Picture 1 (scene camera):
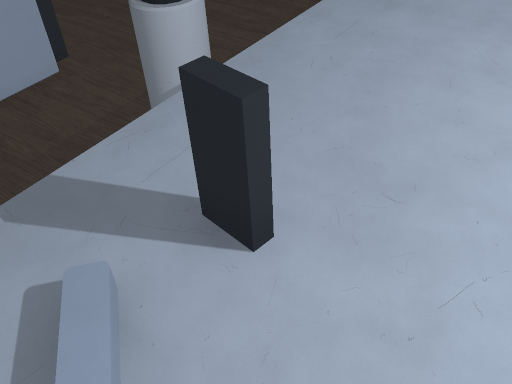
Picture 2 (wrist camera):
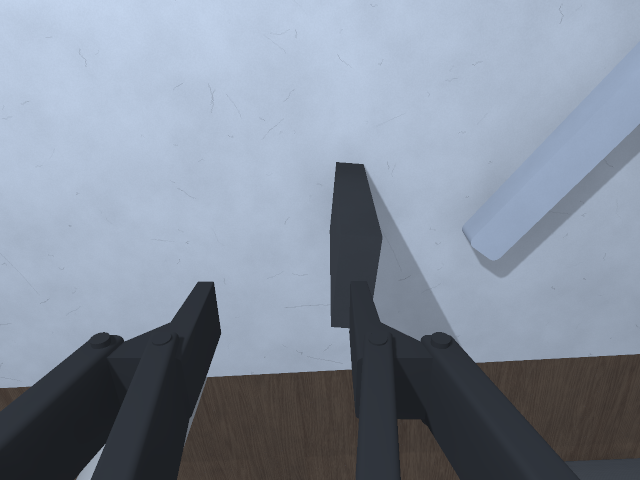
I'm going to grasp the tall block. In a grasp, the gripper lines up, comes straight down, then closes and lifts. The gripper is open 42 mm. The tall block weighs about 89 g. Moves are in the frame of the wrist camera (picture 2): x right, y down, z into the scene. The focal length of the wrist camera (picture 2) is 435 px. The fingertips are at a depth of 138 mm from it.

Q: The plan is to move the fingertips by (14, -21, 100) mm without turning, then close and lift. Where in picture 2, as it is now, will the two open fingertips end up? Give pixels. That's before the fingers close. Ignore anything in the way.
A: (285, 242) and (362, 241)

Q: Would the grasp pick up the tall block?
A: No.

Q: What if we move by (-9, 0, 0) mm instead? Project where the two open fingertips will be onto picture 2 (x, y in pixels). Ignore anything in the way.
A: (189, 308) and (320, 308)

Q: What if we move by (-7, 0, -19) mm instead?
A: (174, 319) and (327, 319)

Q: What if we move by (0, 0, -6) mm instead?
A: (213, 311) and (351, 311)

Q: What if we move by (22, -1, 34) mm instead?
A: (294, 291) and (400, 291)

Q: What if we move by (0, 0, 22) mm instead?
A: (231, 299) and (345, 299)

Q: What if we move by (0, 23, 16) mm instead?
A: (228, 367) and (346, 367)

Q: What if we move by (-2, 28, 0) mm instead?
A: (212, 396) and (343, 396)

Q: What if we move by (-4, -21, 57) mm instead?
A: (238, 242) and (331, 242)
